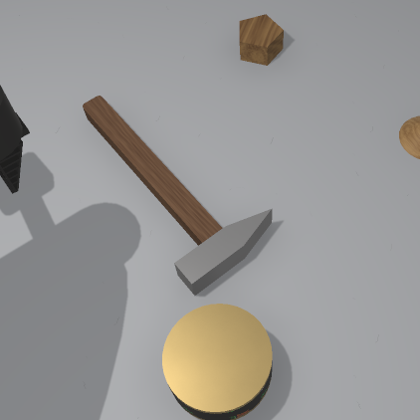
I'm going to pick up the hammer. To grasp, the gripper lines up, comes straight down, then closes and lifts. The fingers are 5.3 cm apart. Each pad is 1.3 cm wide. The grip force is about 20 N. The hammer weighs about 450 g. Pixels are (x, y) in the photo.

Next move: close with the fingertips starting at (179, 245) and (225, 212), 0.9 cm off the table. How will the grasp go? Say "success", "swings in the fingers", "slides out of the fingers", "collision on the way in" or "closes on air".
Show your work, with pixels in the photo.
Way in: clear.
The fingers overlap it by 1.1 cm from their tips.
Width at the pads: 2.2 cm
Once gripped, the pads press on it head-on.
Weight: about 450 g
Center of mass: (211, 241), 1.8 cm horizontally from the middle of where it's gripped
The pads can hold that.
Answer: success
